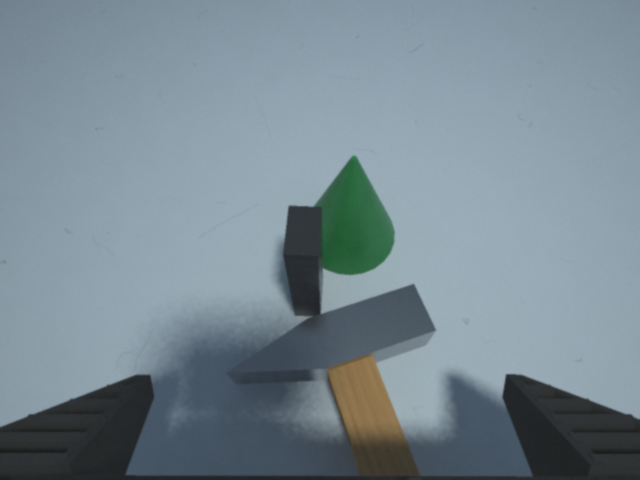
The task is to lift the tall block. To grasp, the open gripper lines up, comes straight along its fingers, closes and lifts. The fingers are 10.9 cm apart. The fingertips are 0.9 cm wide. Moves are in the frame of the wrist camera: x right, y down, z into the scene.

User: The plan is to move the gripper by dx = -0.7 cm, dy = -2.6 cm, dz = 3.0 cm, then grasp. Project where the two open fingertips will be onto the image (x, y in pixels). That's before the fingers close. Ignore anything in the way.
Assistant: [163, 290] and [451, 289]

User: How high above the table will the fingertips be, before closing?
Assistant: 4.5 cm

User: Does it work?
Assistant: No.
